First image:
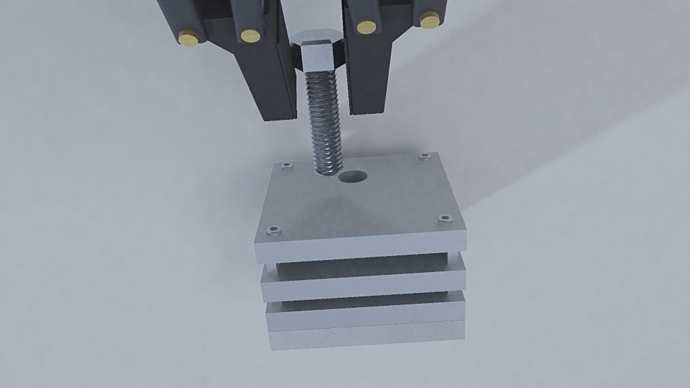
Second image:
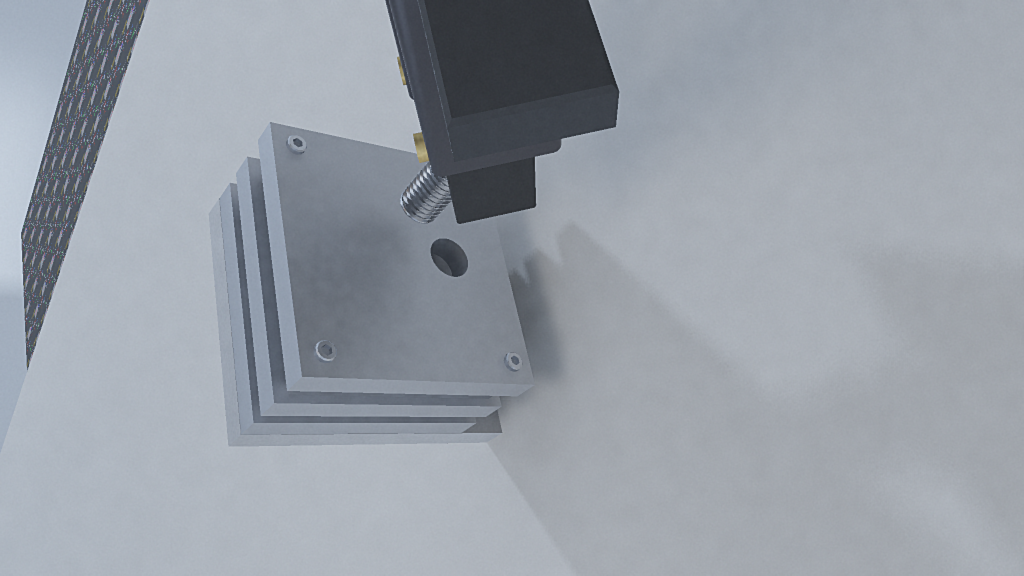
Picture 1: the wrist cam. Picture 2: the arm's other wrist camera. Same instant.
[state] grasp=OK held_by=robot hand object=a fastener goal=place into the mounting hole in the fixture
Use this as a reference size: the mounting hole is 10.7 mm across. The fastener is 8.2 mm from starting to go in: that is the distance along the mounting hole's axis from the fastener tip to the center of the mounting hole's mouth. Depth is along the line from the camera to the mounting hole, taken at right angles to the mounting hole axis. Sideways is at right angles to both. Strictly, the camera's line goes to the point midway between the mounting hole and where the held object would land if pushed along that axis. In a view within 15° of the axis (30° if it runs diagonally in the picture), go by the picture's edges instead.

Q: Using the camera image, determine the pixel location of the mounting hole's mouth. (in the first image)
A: (352, 176)
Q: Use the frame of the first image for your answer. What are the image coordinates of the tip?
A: (329, 171)
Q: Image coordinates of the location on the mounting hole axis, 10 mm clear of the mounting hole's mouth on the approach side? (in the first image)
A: (350, 150)
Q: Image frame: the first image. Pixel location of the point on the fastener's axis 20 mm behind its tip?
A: (324, 114)
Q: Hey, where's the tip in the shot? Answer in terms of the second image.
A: (418, 206)
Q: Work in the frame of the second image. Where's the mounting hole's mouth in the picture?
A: (449, 257)
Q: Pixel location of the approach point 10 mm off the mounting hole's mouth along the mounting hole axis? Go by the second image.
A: (471, 236)
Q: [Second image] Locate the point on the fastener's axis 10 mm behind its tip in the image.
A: (439, 182)
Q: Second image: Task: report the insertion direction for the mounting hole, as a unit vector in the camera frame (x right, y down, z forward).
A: [-0.57, 0.46, 0.68]
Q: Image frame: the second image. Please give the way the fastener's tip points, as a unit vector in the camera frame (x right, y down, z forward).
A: [-0.54, 0.46, 0.70]
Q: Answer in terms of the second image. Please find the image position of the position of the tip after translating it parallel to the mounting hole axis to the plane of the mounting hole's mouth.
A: (400, 224)
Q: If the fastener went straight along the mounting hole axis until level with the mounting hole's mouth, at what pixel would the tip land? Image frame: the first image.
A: (331, 193)
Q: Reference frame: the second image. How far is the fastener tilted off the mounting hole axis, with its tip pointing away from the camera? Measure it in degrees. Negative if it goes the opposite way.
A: 2
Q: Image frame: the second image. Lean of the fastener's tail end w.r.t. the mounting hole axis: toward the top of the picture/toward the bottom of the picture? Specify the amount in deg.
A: 1° up
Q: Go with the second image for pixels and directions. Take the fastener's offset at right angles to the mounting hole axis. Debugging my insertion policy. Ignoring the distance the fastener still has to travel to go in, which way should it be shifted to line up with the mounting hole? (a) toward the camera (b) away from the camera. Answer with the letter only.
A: b
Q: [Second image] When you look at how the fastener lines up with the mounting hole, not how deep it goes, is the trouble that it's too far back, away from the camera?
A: No
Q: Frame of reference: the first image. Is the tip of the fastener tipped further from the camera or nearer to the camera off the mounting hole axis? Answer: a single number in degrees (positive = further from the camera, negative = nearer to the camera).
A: 2
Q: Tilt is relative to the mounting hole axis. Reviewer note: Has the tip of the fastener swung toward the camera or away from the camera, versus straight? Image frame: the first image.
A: The tip has swung 2° away from the camera.
